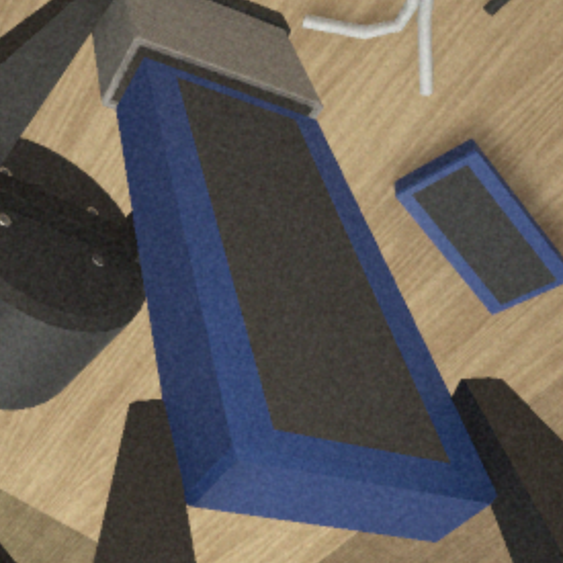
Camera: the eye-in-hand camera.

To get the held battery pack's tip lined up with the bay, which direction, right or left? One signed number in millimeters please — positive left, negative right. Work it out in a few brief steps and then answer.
Leading end at (217, 111), bay at (214, 105)
Gap along the axis ≈ 2.3 mm
Pushed straight in, it lands at (215, 106)
Its miss has a component of 0.6 px right
Scale that way ≈ 4.12 px/mm
Offset = 0.6 / 4.12 = 0.1 mm
So: 0.1

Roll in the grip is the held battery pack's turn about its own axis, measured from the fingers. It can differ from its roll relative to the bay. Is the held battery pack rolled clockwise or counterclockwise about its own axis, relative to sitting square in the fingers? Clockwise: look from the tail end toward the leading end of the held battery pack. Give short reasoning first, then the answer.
Across its leading end, its midline runs from (133, 82) to (294, 138)
Square in the fingers, that would run from (124, 115) to (308, 107)
So it's rolled about 25° clockwise
So: clockwise

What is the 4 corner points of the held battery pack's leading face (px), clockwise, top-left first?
(146, 60), (308, 119), (280, 157), (121, 103)

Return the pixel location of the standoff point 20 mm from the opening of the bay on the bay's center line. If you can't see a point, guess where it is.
(231, 156)

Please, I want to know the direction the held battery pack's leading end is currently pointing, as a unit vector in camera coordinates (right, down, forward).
[-0.10, -0.65, 0.76]

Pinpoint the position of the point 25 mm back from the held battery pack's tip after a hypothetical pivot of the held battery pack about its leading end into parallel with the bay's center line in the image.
(239, 177)
